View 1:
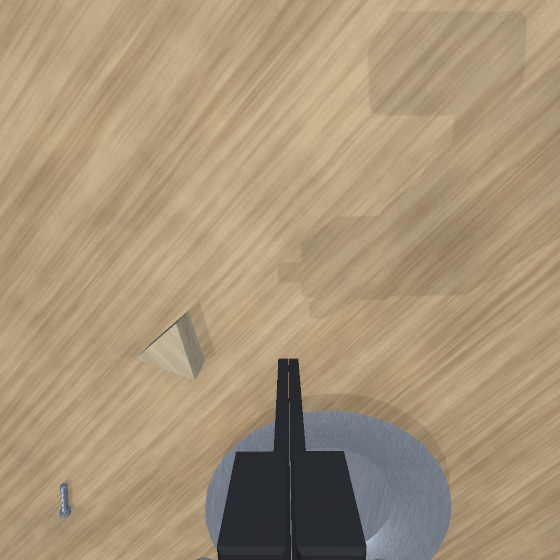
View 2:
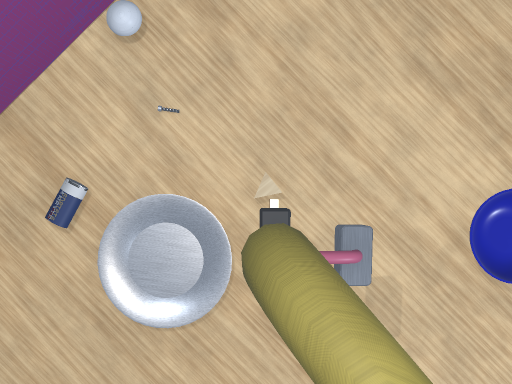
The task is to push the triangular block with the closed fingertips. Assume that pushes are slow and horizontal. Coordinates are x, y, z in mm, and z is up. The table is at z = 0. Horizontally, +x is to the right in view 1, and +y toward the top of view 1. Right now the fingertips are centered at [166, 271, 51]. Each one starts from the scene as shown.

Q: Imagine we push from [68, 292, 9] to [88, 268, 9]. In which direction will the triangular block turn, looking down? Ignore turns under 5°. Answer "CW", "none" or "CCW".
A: none

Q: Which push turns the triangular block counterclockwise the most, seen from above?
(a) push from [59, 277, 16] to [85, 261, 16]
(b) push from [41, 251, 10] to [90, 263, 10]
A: (a)
